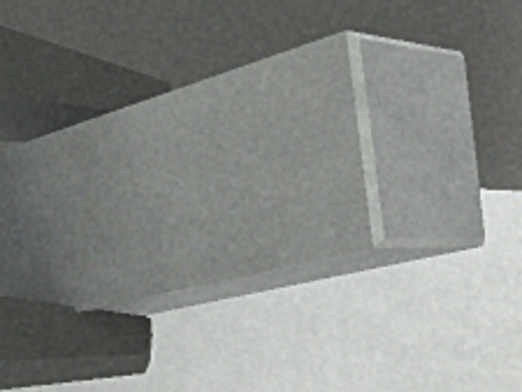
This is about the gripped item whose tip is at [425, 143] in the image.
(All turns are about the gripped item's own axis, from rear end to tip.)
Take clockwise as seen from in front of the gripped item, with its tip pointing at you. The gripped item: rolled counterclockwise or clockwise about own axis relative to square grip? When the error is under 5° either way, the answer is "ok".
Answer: Counterclockwise
